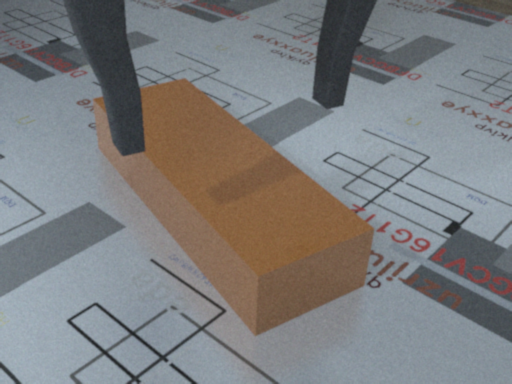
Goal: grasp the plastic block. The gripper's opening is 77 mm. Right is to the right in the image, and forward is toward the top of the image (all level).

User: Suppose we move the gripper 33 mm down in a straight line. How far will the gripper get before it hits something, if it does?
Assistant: All the way
